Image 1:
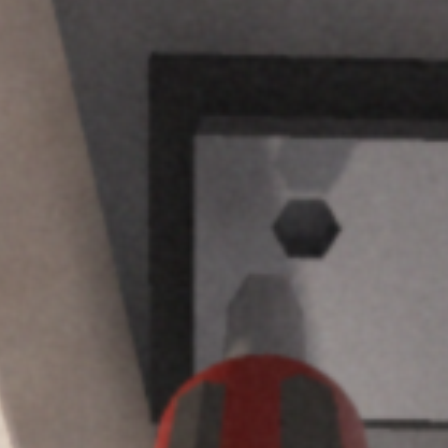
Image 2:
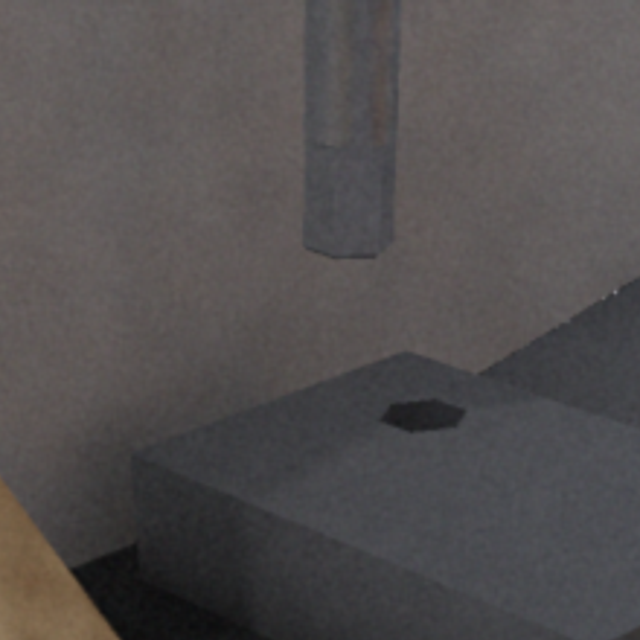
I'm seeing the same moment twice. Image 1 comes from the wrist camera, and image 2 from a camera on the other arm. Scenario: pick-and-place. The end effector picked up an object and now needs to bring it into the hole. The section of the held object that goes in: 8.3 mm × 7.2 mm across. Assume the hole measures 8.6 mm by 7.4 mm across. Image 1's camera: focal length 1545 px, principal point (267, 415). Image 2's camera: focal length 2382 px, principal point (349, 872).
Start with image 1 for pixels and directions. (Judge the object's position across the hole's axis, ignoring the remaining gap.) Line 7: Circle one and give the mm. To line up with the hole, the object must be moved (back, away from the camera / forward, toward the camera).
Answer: Forward, toward the camera, 4.3 mm

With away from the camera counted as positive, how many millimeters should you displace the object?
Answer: -4.3 mm

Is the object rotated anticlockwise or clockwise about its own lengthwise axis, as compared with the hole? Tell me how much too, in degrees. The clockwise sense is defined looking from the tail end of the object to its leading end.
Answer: 2.0° clockwise

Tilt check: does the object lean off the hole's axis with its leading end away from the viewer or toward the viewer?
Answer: away

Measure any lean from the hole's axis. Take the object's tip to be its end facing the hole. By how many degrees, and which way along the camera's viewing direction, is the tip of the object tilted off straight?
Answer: 3.6° away from the camera

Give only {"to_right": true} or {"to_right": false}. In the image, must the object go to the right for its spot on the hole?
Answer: {"to_right": true}

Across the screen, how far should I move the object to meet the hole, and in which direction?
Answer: 4.9 mm to the right
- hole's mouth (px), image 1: (306, 228)
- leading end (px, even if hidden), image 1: (265, 304)
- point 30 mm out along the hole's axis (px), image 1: (311, 304)
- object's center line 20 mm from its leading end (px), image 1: (264, 353)
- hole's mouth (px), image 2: (423, 415)
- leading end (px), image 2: (348, 249)
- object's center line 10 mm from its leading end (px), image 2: (350, 135)
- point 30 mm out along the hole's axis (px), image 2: (419, 87)
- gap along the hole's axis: 15.9 mm
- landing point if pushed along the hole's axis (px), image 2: (353, 416)
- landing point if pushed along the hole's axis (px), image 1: (266, 264)
